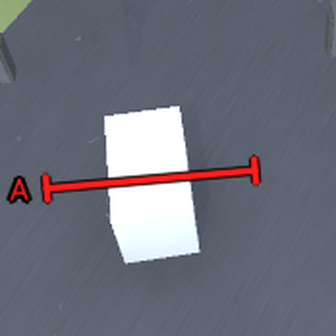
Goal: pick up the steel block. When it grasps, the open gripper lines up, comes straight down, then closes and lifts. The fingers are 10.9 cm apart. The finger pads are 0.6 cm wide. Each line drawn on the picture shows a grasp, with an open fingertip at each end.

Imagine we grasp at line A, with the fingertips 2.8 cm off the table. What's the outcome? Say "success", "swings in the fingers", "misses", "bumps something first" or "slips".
success
